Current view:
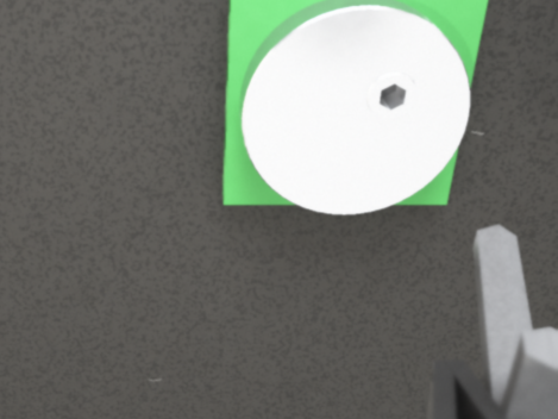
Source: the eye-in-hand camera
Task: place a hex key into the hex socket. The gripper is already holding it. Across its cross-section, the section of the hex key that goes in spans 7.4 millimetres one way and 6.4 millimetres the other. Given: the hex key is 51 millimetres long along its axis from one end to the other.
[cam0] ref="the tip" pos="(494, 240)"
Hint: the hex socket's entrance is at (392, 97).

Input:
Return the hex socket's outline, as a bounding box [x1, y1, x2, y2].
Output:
[379, 84, 406, 110]
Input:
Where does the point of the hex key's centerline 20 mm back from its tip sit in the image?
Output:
(503, 311)
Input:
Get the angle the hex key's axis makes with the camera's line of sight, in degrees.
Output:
33°
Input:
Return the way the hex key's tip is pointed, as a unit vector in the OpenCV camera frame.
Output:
[0.28, -0.48, 0.83]
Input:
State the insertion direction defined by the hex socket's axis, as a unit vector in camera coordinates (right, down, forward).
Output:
[0.00, -0.49, 0.87]
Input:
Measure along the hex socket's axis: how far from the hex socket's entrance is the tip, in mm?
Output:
71.7 mm
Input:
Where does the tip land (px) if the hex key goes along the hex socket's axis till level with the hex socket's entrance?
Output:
(392, 86)
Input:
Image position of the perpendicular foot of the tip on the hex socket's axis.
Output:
(493, 255)
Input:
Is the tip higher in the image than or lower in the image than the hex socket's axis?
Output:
higher
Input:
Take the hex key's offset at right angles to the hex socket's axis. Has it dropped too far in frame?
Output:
No
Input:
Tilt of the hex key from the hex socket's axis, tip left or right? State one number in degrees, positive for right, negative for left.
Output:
16
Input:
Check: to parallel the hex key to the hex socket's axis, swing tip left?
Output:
yes
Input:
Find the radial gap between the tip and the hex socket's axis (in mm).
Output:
3.1 mm
